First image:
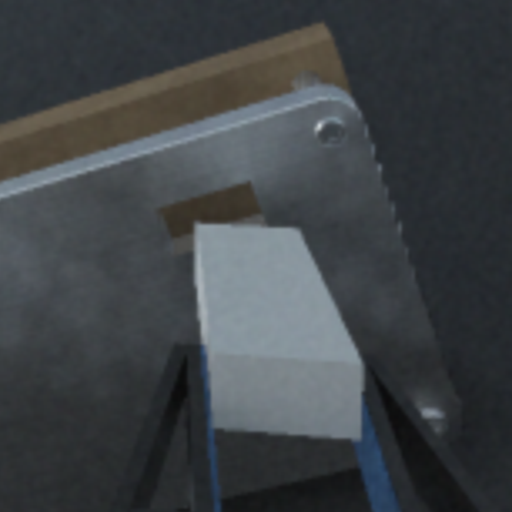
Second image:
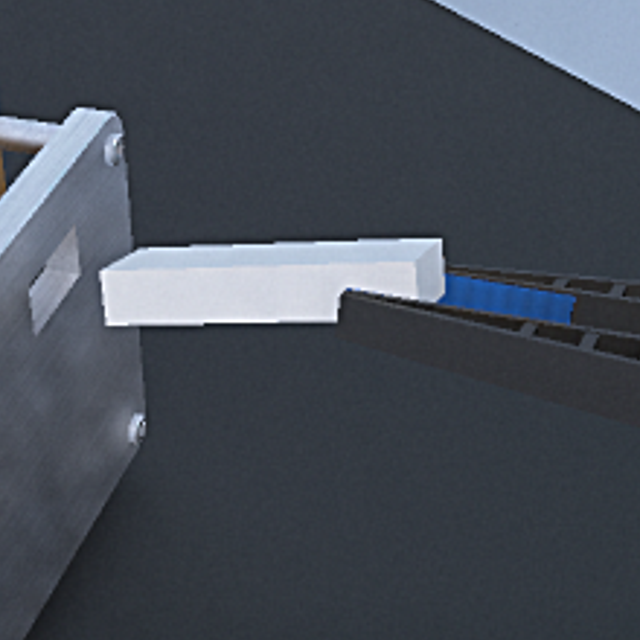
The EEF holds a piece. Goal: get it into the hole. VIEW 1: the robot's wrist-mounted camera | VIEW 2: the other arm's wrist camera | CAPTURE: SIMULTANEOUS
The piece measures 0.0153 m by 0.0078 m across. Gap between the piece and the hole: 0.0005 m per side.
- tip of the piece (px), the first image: (246, 251)
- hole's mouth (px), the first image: (210, 219)
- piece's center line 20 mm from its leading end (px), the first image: (260, 302)
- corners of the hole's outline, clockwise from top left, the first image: (154, 209), (250, 180), (267, 229), (172, 256)
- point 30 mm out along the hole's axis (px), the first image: (223, 330)
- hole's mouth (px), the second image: (55, 280)
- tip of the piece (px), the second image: (124, 286)
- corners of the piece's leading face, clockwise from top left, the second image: (99, 270), (140, 248), (146, 300), (106, 325)
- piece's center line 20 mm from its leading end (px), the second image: (255, 282)
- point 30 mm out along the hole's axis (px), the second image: (255, 314)
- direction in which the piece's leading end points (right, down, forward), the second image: [-0.94, 0.02, 0.35]
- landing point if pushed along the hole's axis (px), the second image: (68, 276)
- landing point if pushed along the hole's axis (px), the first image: (241, 224)
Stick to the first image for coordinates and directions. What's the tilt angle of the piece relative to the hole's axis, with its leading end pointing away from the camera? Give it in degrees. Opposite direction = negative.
11
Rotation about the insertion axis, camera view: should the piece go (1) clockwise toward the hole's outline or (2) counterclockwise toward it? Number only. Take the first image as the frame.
2
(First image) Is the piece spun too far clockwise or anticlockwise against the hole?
clockwise
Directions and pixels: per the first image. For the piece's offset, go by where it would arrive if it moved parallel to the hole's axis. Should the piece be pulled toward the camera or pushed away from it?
pulled
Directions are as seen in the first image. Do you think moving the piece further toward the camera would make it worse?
No
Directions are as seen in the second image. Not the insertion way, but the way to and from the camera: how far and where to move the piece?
4.9 mm closer to the camera
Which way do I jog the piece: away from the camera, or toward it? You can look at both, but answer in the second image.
toward
